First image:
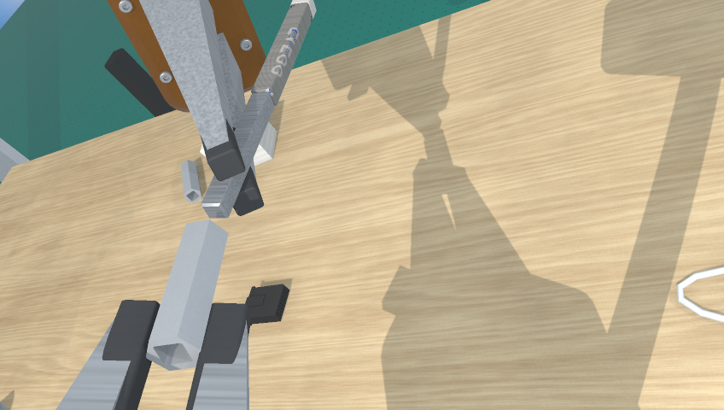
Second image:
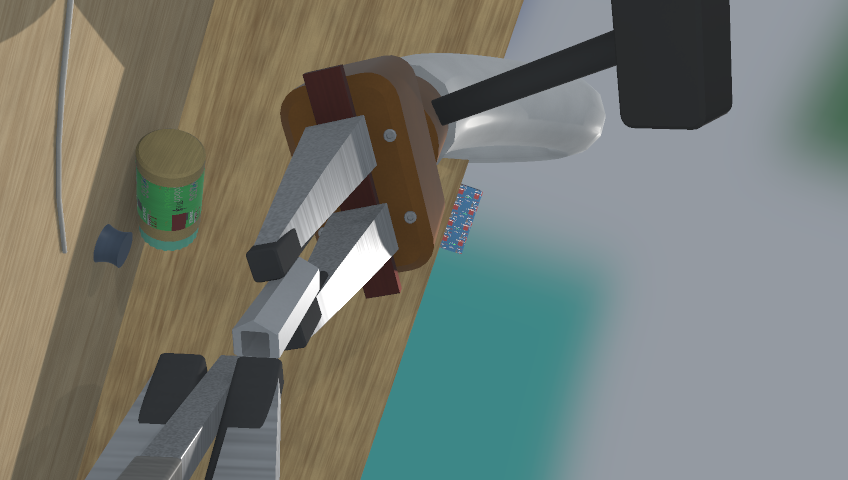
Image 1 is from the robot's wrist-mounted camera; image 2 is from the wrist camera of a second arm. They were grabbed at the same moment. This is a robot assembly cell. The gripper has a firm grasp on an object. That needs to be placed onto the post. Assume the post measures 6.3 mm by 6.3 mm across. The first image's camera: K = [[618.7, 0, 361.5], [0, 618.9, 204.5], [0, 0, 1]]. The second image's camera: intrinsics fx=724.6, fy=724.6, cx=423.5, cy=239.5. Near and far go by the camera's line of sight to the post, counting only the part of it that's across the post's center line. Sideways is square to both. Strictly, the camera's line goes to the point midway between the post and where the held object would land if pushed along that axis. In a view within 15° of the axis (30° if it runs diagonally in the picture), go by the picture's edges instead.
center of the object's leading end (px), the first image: [205, 235]
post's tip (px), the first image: [214, 212]
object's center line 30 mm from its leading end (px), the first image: [181, 324]
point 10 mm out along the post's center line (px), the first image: [201, 240]
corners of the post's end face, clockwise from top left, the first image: [201, 206], [218, 206], [226, 218], [209, 218]
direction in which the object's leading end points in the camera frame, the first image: [-0.01, -0.64, 0.77]
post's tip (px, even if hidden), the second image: [235, 368]
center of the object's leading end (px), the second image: [255, 344]
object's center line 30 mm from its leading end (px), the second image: [291, 289]
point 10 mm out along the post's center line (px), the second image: [245, 354]
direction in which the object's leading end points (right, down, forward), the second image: [-0.11, 0.36, -0.93]
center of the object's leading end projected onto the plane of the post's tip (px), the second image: [245, 358]
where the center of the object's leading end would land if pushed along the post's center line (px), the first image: [218, 206]
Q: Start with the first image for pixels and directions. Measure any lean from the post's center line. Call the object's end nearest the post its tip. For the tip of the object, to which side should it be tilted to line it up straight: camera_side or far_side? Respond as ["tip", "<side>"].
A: ["tip", "camera_side"]
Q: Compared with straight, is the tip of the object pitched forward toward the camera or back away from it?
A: The tip is pitched back away from the camera.
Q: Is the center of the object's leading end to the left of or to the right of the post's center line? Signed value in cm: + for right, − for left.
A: 0.05
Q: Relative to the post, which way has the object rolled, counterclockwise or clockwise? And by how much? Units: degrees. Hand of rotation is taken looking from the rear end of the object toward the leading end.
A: clockwise, 1.2 degrees
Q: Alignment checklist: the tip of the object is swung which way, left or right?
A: left
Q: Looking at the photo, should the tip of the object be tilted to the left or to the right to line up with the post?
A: To the right.
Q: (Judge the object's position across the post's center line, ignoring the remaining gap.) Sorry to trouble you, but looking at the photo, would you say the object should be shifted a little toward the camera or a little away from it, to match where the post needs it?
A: away
